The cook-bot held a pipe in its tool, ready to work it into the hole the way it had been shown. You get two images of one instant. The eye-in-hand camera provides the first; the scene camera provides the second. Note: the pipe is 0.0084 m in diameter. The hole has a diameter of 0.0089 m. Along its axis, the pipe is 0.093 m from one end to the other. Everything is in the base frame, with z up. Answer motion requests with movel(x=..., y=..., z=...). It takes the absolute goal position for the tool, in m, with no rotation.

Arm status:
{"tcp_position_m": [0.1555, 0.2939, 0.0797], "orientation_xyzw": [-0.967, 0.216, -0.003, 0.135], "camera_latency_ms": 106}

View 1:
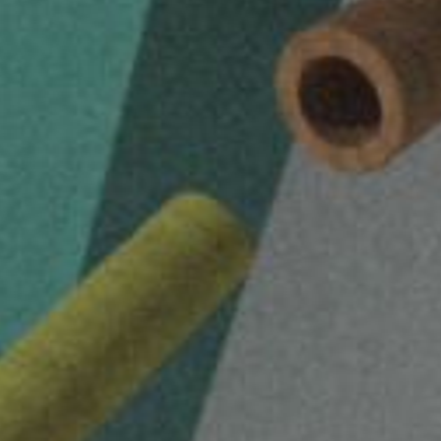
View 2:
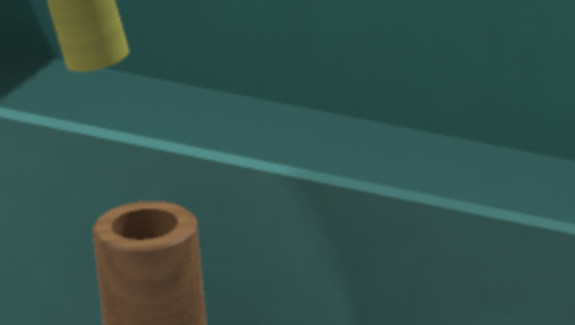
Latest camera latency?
106 ms
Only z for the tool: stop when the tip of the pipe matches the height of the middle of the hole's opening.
movel(x=0.1555, y=0.2939, z=0.0550)
